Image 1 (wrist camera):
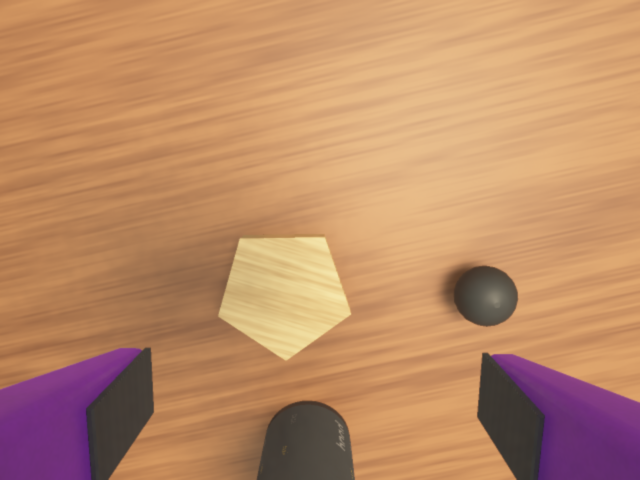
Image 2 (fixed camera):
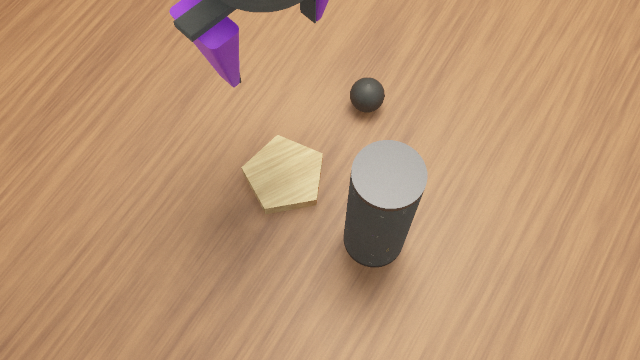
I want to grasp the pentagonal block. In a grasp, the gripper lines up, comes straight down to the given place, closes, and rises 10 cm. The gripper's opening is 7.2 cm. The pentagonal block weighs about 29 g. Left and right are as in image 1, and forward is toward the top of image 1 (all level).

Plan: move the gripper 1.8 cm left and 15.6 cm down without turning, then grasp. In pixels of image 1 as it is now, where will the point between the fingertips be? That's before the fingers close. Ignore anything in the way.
[286, 251]

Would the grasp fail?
No.

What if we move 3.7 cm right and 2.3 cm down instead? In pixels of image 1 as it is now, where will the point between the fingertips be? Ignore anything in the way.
[451, 341]

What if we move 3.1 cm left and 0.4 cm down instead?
[181, 374]
